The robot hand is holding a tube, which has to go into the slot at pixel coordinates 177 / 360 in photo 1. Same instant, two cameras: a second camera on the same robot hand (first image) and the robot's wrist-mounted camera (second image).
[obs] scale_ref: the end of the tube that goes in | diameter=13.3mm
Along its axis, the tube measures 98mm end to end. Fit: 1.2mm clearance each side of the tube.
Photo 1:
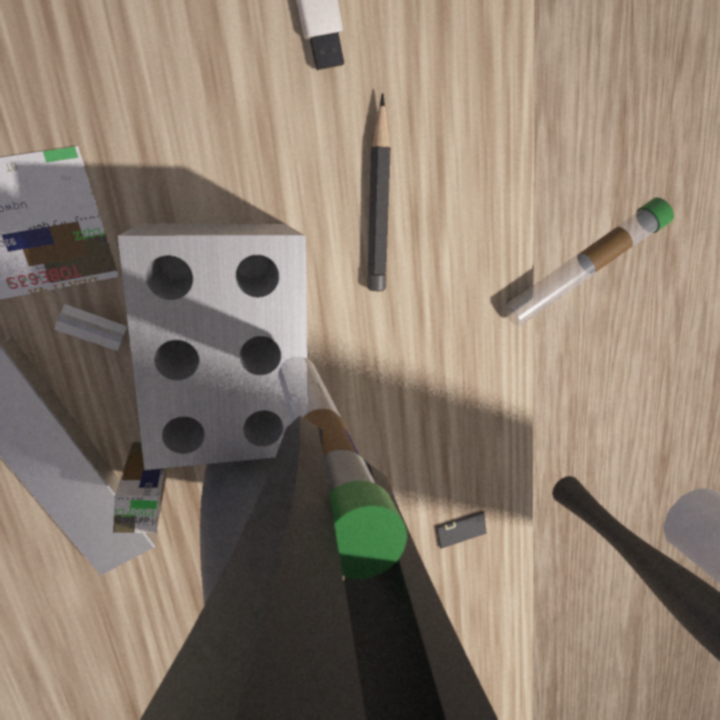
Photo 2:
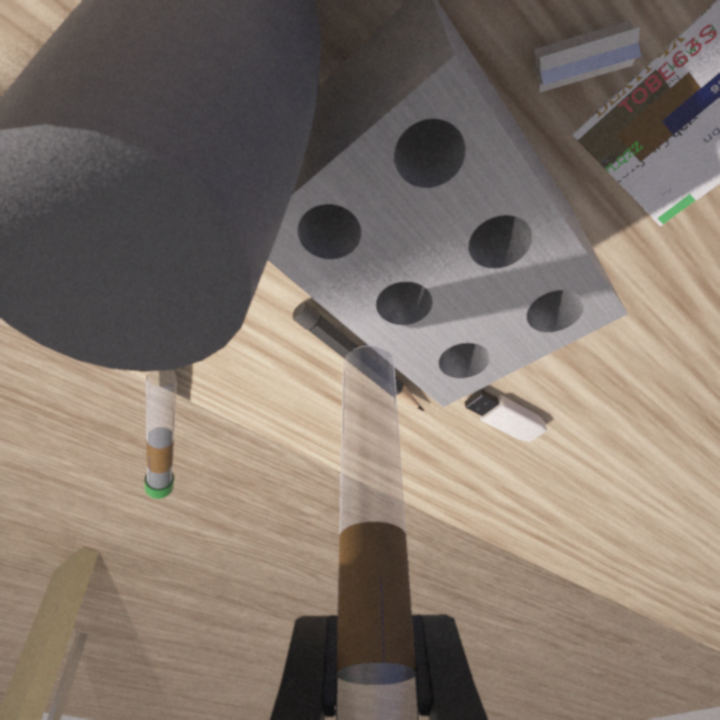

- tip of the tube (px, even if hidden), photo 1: [296, 373]
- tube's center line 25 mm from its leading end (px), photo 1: [307, 399]
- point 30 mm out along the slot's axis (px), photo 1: [170, 389]
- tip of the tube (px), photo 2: [368, 361]
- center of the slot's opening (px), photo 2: [499, 243]
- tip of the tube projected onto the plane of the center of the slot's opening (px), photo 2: [367, 320]
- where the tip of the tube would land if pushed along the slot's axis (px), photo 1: [291, 359]
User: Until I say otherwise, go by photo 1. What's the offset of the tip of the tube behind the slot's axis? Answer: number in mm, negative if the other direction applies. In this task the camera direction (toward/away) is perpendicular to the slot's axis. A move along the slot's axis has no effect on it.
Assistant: 3.6
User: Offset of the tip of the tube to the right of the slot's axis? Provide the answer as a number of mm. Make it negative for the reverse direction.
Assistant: 41.3
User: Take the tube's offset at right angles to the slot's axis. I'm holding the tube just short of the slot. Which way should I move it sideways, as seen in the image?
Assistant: Left.
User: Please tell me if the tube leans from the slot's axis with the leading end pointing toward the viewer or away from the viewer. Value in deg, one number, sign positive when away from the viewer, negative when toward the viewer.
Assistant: 0
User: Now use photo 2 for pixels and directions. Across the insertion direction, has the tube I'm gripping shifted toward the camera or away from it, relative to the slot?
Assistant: It has shifted away from the camera.
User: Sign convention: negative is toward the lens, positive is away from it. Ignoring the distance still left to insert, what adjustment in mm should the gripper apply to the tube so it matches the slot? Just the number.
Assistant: -18.0
